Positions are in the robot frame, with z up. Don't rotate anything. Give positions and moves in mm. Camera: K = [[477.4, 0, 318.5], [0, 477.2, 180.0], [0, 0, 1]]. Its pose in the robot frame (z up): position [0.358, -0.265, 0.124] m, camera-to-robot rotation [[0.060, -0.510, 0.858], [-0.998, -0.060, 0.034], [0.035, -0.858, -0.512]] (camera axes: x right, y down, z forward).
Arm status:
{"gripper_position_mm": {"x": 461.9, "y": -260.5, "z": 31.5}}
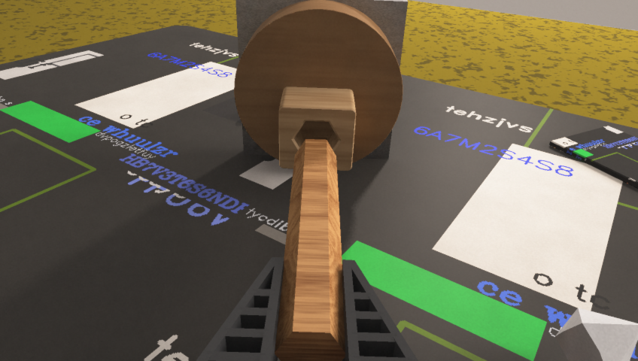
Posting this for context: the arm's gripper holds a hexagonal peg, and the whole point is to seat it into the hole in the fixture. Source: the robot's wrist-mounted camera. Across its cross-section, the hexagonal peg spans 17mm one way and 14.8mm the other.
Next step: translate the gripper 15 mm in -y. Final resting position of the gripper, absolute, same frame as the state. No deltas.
{"x": 461.9, "y": -275.5, "z": 31.5}
